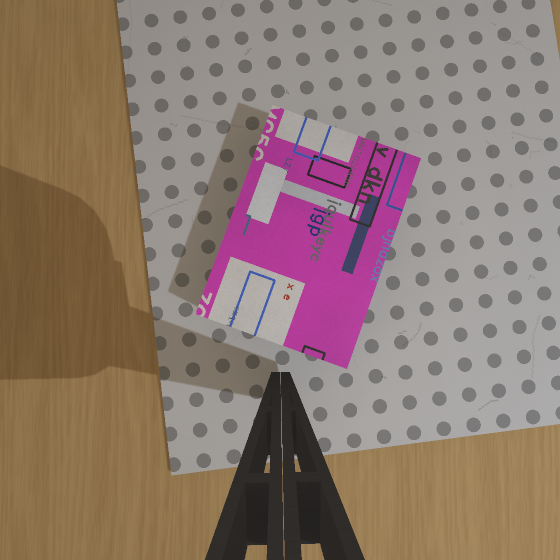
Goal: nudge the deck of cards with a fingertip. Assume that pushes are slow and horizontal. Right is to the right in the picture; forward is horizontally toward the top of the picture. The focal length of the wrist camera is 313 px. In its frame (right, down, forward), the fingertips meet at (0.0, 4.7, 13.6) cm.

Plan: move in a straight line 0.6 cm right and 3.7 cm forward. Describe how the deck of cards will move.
It slides along with almost no turn.
